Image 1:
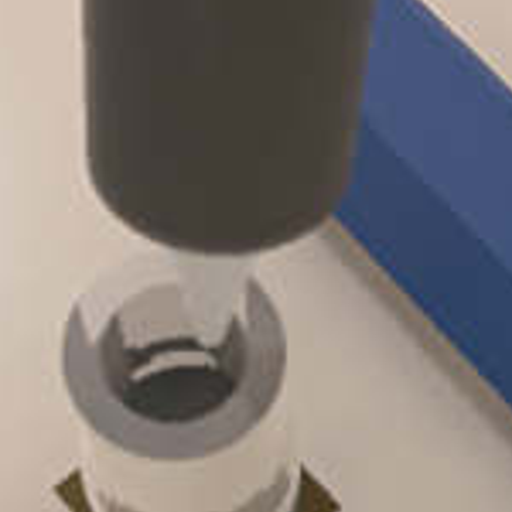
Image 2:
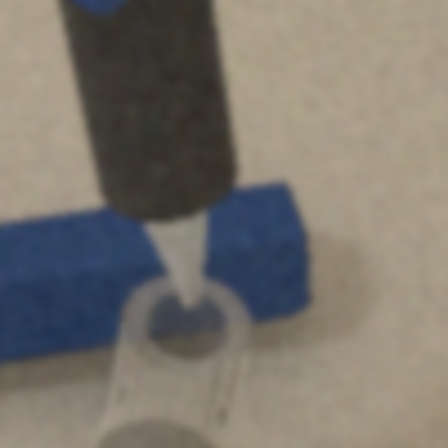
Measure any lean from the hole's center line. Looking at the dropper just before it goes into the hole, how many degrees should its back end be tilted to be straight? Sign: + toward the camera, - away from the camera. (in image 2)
+8.4°
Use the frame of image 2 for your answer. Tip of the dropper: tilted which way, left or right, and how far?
16.3° to the right
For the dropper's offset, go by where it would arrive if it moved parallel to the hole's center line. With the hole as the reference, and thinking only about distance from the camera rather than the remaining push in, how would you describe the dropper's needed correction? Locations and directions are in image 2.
Closer to the camera
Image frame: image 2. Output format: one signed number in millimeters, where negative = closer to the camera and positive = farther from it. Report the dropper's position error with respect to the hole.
3
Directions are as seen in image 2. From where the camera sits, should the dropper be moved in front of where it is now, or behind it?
in front
